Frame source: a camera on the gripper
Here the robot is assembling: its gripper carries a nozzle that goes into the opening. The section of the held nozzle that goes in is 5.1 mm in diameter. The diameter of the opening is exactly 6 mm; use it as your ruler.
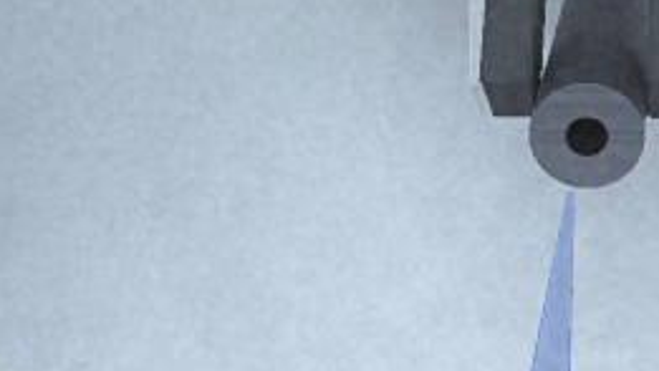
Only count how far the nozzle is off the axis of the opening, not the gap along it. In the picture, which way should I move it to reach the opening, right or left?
right
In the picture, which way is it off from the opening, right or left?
left
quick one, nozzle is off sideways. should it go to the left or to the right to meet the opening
to the right
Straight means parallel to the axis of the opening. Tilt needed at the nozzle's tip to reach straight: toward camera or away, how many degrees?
Away, 3°
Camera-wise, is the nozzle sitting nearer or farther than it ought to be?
nearer
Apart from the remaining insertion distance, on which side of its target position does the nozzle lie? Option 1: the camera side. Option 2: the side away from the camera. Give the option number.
1
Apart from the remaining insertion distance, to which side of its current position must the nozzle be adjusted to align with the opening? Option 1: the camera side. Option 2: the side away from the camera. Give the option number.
2
